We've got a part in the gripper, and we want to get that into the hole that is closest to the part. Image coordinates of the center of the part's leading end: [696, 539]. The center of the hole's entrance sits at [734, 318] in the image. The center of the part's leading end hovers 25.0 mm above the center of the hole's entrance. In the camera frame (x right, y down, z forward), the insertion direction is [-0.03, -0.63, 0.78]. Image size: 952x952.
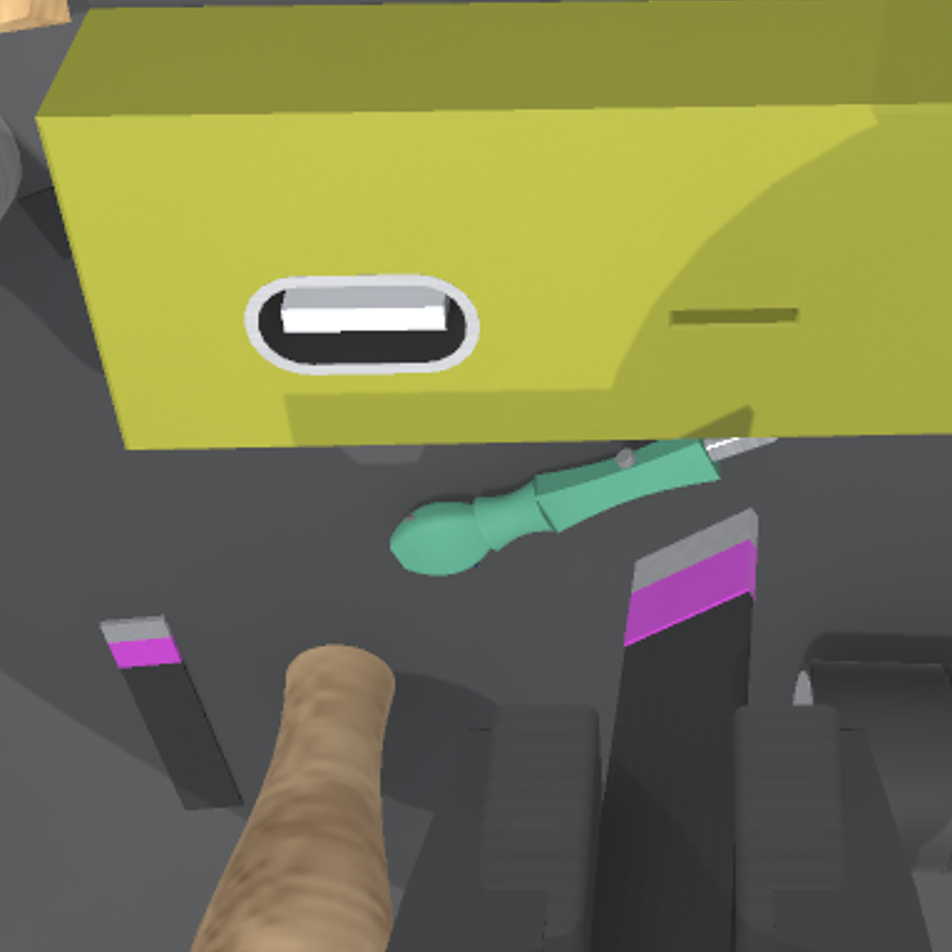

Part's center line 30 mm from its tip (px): [668, 825]
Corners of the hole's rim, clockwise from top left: [672, 313], [796, 310], [796, 324], [672, 326]
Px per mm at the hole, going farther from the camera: 9.2
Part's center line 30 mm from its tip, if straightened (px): [708, 876]
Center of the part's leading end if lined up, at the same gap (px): [748, 522]
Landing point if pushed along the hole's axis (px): [689, 335]
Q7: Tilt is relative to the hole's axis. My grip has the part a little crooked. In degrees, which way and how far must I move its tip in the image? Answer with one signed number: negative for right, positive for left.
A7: 4°
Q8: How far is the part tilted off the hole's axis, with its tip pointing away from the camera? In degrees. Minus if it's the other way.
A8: 9
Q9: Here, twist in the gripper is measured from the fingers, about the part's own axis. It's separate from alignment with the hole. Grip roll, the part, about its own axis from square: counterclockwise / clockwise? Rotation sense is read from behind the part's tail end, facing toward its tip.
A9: Counterclockwise
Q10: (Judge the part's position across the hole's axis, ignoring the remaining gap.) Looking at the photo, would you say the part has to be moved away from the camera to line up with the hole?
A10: No
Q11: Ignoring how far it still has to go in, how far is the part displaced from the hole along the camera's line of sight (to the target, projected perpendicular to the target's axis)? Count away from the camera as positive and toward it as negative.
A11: +2 mm
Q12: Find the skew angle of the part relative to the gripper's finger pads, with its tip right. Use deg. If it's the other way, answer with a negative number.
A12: 3
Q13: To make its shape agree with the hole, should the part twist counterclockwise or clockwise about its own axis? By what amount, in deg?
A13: Clockwise, 31°
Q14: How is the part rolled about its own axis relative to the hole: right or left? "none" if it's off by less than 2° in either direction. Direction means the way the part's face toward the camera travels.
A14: Left
